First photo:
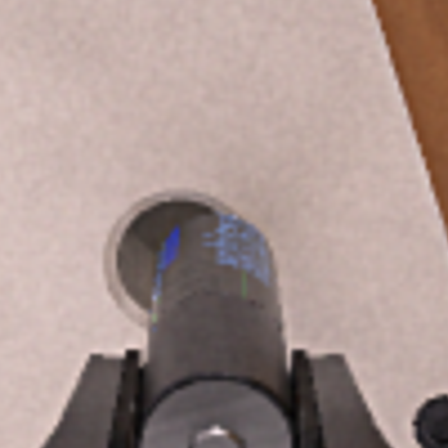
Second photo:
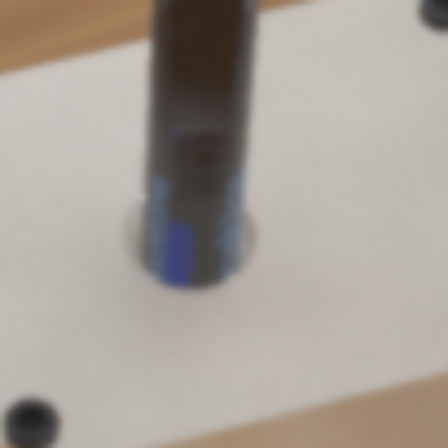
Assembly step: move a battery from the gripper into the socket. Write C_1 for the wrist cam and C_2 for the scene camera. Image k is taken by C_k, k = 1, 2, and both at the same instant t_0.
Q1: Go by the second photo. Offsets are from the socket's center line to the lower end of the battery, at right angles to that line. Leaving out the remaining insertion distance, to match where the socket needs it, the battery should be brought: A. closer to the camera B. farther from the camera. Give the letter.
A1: B

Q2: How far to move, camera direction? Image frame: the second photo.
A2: 3 mm away from the camera.
